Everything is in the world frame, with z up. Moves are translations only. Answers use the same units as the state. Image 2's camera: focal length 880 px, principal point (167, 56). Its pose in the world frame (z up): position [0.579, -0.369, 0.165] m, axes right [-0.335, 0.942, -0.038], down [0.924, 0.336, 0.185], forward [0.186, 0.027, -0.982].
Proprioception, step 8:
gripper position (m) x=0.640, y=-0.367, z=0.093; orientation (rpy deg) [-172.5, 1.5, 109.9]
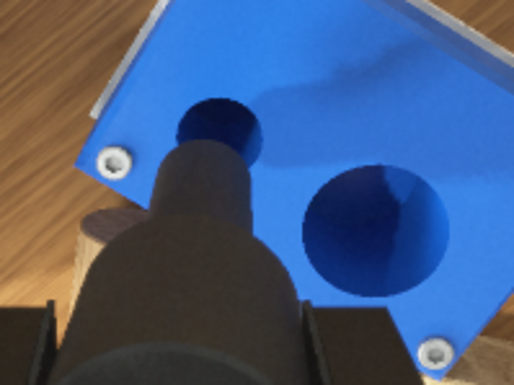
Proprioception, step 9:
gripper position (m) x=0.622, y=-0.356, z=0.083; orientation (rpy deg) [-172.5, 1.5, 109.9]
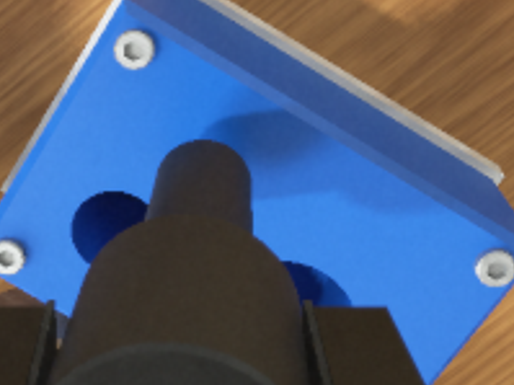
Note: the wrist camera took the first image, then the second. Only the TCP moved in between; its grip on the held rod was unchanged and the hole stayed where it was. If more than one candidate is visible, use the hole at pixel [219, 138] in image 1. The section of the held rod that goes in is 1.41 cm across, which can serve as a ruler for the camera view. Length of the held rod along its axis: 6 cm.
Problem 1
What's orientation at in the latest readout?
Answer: [-172.5, 1.5, 109.9]
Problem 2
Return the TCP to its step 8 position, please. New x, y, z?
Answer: x=0.640, y=-0.367, z=0.093
